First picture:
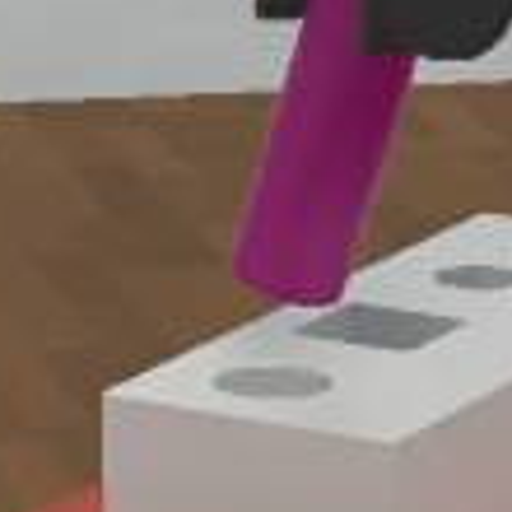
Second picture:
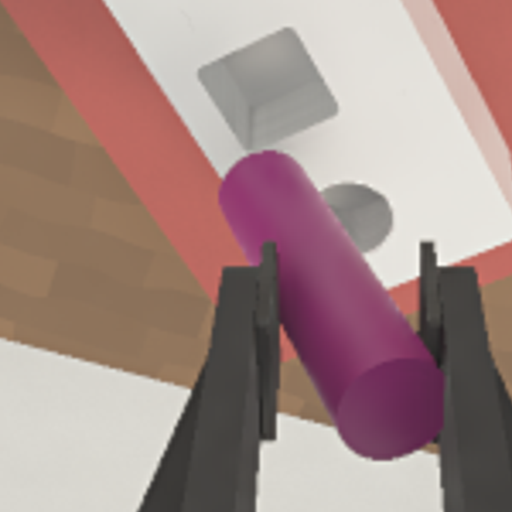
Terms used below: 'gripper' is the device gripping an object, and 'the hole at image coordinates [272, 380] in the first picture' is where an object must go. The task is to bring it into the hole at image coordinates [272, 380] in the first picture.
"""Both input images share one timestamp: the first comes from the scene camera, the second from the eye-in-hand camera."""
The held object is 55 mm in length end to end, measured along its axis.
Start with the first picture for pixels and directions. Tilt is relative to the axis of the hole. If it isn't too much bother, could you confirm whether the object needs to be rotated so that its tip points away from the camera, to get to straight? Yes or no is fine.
No
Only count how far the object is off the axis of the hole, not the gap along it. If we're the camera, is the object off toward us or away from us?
away from us
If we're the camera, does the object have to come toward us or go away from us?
toward us
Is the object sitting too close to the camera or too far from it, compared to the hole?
Too far
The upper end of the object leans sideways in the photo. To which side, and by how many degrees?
Right, 16°
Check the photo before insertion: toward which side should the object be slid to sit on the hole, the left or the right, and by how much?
The left, 1.5 mm
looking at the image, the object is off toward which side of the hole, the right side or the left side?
the right side
